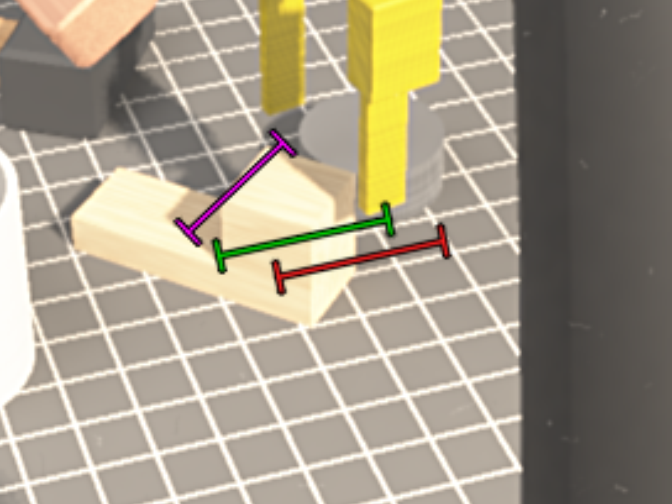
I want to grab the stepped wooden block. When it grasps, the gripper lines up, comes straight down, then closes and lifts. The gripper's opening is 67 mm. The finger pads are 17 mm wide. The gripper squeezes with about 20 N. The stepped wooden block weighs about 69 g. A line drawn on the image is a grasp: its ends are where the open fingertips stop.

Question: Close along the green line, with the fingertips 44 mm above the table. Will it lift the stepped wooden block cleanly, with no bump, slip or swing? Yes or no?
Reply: No
